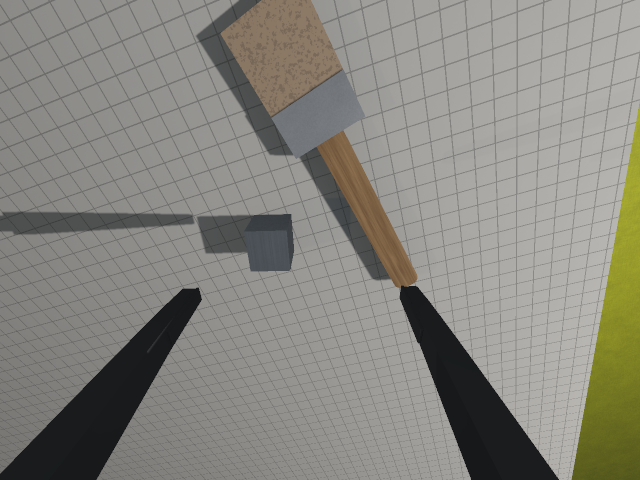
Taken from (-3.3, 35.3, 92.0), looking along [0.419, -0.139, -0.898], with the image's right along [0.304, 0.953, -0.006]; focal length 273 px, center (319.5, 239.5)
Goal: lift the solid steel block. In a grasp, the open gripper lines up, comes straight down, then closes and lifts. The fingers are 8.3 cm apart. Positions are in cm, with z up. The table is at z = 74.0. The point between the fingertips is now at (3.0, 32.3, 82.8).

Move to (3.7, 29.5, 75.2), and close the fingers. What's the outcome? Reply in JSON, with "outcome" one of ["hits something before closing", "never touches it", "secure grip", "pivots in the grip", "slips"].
{"outcome": "secure grip"}

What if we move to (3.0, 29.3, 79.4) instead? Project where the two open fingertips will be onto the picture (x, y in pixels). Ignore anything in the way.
(176, 268) and (328, 266)

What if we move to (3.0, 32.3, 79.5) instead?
(225, 254) and (383, 252)

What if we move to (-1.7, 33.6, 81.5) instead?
(184, 168) and (402, 165)

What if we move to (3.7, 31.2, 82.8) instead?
(185, 310) and (377, 309)

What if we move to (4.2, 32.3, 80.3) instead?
(231, 281) and (391, 279)

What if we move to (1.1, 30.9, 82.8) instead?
(143, 263) and (354, 260)

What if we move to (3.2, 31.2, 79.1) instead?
(210, 257) and (361, 256)
